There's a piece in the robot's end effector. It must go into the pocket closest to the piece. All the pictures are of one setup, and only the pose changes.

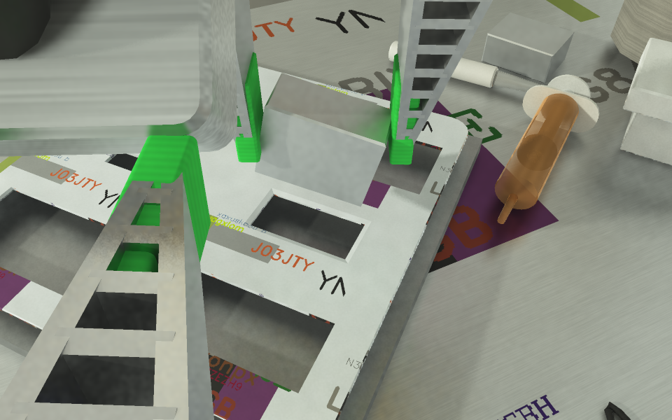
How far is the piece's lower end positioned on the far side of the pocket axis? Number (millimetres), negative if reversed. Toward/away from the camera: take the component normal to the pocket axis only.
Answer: 7

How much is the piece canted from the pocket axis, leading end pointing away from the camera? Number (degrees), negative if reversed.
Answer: 7

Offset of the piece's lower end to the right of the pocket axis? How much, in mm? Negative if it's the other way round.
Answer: 4

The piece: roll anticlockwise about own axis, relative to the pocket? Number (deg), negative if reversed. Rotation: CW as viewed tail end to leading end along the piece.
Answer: 12

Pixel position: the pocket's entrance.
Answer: [307, 223]

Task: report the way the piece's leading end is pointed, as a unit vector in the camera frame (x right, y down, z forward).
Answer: [-0.21, 0.59, 0.78]

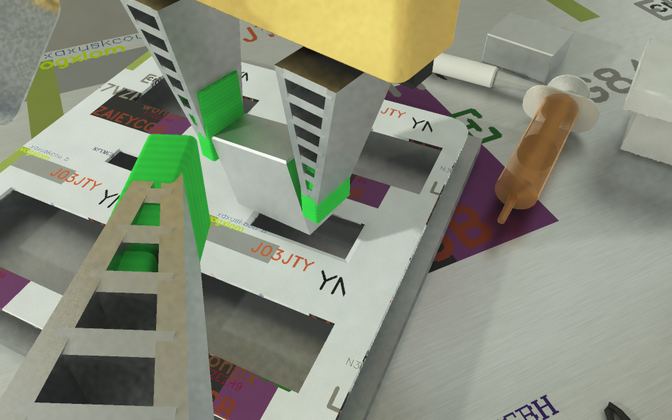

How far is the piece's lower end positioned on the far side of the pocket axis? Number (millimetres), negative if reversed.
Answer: 5

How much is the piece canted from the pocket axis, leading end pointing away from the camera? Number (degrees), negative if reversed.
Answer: -9

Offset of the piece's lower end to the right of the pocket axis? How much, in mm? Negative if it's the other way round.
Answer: -7

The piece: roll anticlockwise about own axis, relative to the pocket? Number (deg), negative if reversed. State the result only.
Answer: -15

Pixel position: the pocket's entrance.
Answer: [307, 223]

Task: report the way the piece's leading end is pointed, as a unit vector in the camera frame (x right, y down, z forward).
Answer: [0.21, 0.75, 0.62]
